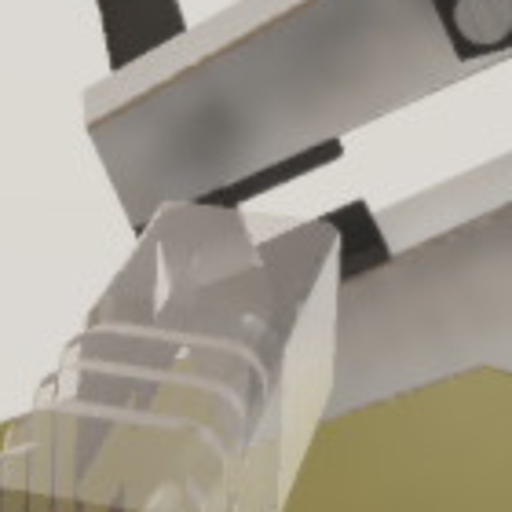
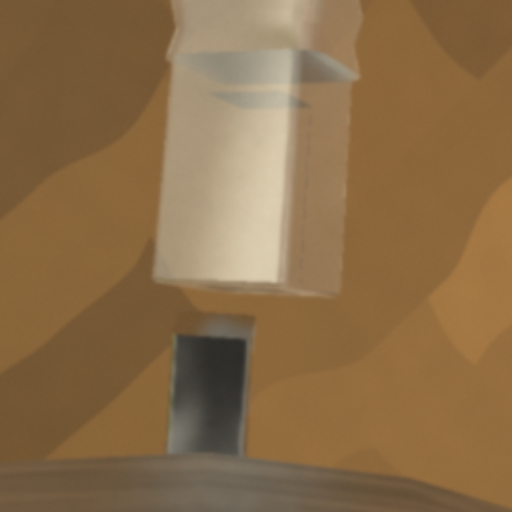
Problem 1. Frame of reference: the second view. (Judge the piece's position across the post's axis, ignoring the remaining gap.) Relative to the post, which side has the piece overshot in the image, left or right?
Right

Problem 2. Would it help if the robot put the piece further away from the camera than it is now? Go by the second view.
Yes

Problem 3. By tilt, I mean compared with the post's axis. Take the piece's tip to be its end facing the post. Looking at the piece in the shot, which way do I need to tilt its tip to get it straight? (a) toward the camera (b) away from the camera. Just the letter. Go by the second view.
b

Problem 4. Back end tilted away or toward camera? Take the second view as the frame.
away

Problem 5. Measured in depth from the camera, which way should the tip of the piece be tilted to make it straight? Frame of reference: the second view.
Away from the camera
